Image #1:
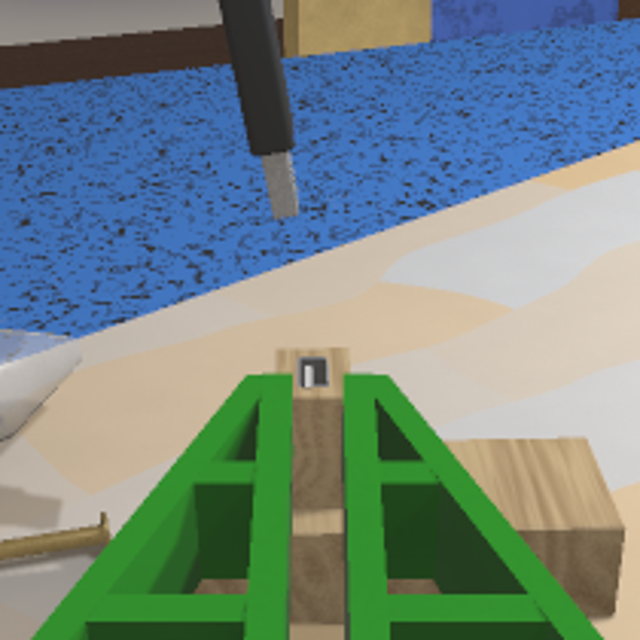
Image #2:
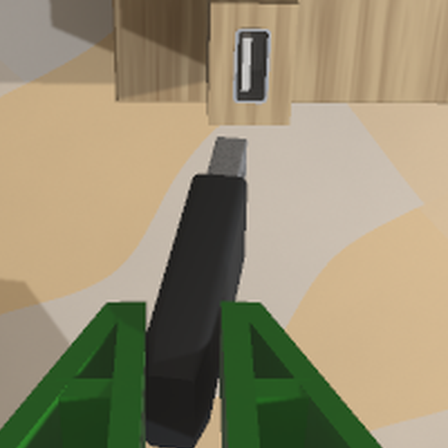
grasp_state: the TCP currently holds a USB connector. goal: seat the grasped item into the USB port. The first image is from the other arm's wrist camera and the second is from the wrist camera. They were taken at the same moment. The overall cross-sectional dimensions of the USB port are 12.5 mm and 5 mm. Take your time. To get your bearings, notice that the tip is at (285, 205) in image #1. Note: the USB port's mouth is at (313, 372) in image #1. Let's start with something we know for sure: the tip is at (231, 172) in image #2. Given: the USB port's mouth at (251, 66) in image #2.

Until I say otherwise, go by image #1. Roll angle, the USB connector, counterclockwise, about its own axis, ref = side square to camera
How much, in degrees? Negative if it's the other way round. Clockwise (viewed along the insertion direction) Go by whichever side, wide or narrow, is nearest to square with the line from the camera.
-3
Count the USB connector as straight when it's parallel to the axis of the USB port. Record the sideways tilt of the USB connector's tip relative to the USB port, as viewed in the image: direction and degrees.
Right, 10°
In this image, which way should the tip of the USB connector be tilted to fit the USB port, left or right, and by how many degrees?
Left, 10 degrees
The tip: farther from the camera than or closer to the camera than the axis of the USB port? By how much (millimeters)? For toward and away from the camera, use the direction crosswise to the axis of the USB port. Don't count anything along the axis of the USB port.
Closer, 1.3 mm
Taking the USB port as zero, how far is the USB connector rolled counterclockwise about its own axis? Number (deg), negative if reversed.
0
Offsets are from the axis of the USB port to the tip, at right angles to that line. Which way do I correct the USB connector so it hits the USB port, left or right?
right
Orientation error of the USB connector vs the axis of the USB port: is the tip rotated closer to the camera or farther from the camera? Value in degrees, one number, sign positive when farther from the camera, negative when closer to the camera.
3
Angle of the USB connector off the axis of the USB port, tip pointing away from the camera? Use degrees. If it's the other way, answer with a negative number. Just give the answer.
3
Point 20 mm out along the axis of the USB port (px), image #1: (312, 274)
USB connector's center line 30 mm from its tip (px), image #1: (252, 36)
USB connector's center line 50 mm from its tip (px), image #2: (172, 403)
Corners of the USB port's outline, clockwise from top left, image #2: (238, 31), (268, 31), (264, 100), (235, 100)
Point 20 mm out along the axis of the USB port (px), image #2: (257, 121)
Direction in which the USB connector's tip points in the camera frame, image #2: [0.17, -0.67, 0.72]
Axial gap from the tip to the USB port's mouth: 33.5 mm
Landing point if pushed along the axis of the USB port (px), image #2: (224, 73)
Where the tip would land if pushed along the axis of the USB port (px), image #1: (289, 375)
